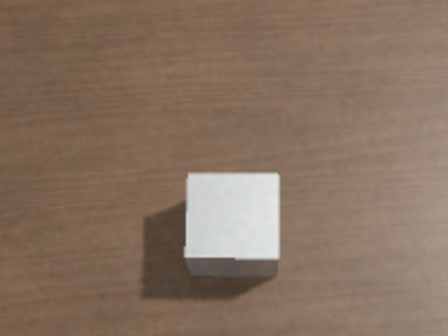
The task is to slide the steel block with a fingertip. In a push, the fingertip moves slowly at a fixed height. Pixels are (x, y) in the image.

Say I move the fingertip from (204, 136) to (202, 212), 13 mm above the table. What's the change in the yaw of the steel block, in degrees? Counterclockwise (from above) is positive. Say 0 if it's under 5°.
22
